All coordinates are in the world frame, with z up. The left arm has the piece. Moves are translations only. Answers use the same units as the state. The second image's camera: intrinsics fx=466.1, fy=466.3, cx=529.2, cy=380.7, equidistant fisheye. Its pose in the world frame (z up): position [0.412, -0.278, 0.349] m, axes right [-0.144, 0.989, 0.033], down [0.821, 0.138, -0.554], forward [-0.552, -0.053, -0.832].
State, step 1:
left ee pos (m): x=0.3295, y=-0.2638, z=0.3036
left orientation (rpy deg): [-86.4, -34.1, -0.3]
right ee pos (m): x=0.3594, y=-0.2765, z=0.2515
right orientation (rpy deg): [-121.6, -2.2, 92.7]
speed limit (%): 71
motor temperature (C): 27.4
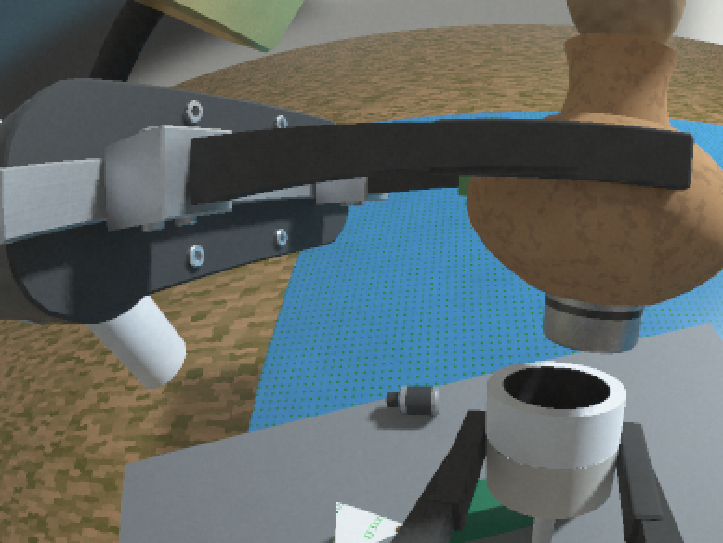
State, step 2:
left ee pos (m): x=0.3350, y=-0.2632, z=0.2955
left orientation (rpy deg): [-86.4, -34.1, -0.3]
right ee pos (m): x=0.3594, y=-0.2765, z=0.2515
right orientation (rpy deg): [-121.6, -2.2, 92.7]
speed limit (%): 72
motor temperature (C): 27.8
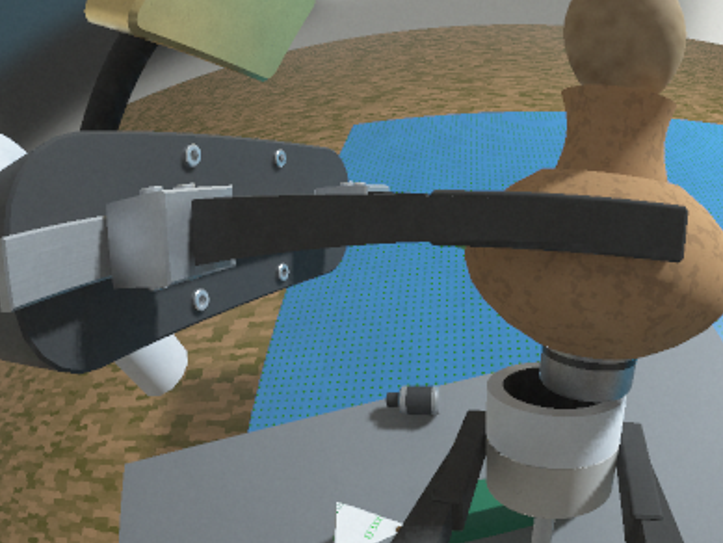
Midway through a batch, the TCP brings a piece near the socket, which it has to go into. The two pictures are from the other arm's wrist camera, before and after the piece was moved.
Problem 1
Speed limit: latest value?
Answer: 72%
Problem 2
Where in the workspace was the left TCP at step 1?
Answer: x=0.3295, y=-0.2638, z=0.3036
